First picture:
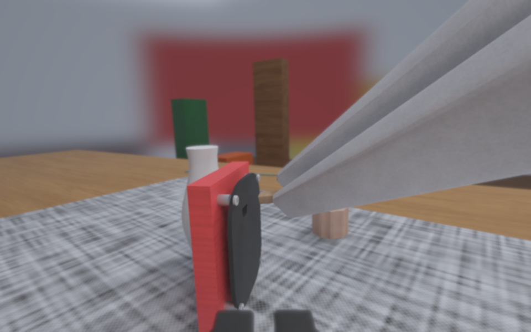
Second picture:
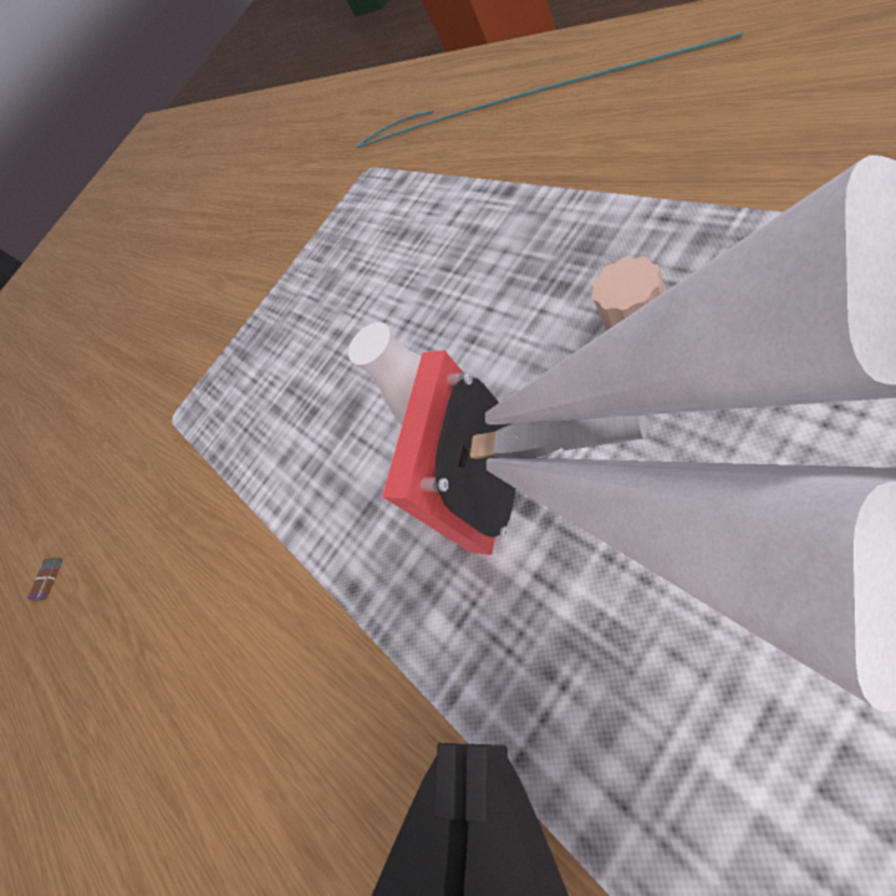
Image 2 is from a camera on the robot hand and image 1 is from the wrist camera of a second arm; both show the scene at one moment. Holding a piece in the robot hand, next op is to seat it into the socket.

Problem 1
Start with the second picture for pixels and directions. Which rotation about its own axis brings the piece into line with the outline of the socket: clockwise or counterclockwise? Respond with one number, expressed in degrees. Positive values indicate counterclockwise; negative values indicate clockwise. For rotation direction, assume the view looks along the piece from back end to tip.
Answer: 1.6
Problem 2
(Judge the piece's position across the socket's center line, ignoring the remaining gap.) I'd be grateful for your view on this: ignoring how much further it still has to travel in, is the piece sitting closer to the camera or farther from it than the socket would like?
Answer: closer
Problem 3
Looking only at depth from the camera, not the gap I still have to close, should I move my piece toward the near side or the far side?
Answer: Toward the far side.
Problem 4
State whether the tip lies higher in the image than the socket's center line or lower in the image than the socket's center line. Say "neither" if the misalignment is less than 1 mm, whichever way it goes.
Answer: higher
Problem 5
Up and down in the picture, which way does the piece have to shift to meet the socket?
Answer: Down
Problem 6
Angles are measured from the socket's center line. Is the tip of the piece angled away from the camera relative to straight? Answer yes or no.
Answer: yes
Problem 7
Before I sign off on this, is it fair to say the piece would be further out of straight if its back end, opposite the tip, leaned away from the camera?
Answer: No
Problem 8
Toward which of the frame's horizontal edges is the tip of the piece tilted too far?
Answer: Toward the bottom edge
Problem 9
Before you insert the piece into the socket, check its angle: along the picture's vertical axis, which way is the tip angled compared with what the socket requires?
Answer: Down
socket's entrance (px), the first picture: (244, 210)
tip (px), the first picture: (259, 198)
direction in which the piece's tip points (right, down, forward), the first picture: [-0.99, 0.10, 0.12]
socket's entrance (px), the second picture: (463, 457)
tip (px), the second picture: (474, 449)
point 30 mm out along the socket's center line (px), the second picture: (541, 457)
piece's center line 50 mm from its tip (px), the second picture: (617, 424)
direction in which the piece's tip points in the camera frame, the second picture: [-0.83, 0.15, 0.54]
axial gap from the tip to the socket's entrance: 8 mm
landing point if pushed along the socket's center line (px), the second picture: (455, 449)
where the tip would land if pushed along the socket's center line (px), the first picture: (244, 197)
